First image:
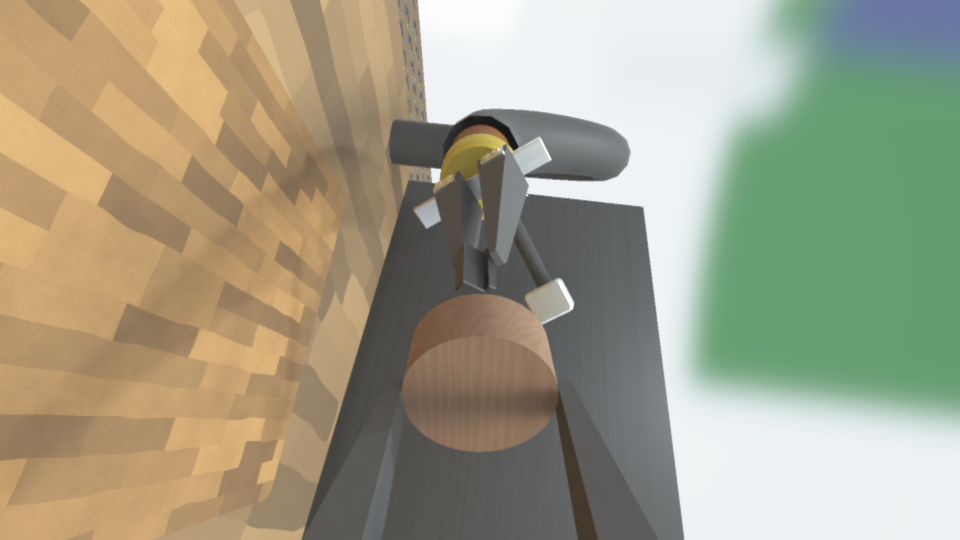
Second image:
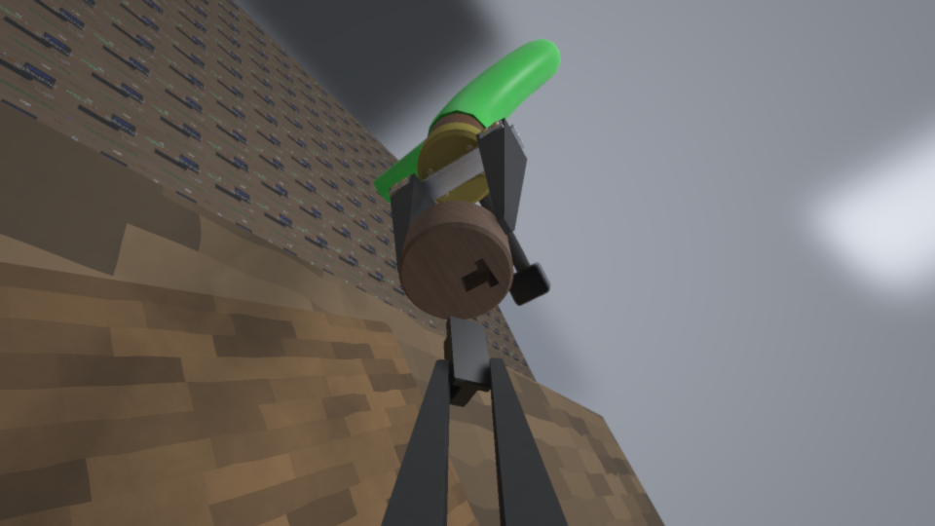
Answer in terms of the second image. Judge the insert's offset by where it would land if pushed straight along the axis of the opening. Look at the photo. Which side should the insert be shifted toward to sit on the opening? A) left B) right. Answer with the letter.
B

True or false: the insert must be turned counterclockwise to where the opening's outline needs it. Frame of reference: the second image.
False

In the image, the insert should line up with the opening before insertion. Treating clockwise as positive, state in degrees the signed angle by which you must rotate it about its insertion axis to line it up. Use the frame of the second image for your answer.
+33°

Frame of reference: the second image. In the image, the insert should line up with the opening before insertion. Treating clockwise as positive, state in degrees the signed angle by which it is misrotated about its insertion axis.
-33°

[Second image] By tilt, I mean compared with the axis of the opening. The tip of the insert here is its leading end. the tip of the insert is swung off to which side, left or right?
left

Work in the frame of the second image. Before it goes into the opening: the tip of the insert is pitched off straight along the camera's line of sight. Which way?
Toward the lens

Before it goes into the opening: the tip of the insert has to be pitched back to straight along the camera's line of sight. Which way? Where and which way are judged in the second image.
Away from the lens

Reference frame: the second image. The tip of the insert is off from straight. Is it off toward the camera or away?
toward

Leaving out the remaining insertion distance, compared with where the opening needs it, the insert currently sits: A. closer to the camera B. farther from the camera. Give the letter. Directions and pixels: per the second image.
B

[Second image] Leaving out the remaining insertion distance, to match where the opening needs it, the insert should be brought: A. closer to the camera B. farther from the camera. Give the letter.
A

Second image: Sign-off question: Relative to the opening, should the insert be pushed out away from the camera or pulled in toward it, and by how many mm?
In toward the camera, 6.3 mm
